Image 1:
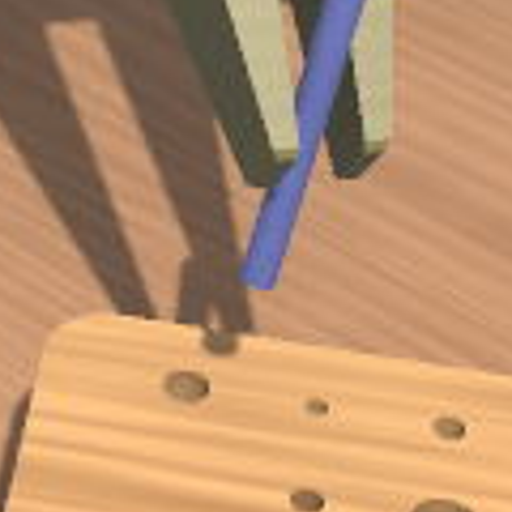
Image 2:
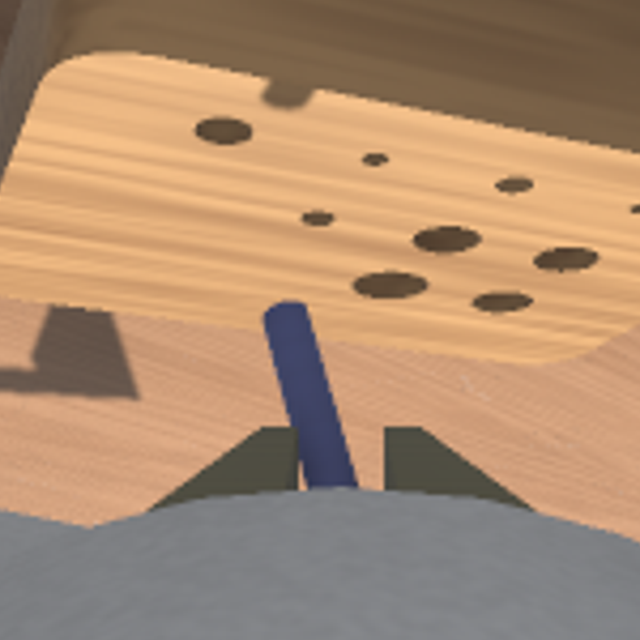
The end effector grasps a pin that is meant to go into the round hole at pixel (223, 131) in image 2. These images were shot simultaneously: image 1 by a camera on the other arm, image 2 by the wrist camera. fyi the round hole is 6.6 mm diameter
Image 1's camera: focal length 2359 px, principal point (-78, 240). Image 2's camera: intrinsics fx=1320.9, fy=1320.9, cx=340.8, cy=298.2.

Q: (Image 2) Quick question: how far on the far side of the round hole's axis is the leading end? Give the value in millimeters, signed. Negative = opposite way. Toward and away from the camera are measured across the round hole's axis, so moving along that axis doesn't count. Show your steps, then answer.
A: Image 2: leading end at (284, 314), round hole at (223, 131)
Image 1: leading end at (256, 281), round hole at (186, 386)
Let g be the gap along the axis, d the offset away from image 2's camera, and s the offset to the right in image 2
s ≈ 7.2 mm
In image 2 it looks 19.4 mm out along the axis: 0.89 g + 0.46 d - 0.01 s = 19.4
In image 1 it looks 15.5 mm out along the axis: 0.73 g - 0.66 d + 0.2 s = 15.5
Solving: g = 20.9 mm, d = 1.8 mm
So: 1.8
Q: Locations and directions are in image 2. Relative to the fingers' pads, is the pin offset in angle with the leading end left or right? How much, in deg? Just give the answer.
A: Left, 14°
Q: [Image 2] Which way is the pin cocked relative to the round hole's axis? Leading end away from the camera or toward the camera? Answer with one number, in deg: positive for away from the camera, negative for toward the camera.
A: 16
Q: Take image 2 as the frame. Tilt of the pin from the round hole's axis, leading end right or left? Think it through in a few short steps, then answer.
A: Leading end at (284, 314)
20 mm back along its center line: (329, 474)
If it were straight, that would be at (282, 497)
The difference has a component of 44.7 px right
At about 9.84 px/mm, that's 44.7 / 9.84 = 4.5 mm
Its rear end leans asin(4.5 / 20) = 13° that way, so its leading end points left
So: Left
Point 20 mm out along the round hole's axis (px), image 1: (201, 281)
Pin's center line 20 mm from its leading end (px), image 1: (298, 147)
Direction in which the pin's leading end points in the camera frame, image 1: [-0.22, 0.90, 0.38]
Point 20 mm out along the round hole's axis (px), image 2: (218, 298)
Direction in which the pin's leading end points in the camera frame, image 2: [-0.25, -0.79, 0.56]
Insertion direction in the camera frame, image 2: [0.00, -0.94, 0.35]
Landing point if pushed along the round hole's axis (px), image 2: (287, 141)
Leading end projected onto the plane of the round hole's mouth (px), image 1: (238, 392)
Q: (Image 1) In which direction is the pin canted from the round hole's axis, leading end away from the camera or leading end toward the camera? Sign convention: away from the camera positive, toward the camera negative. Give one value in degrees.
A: -19
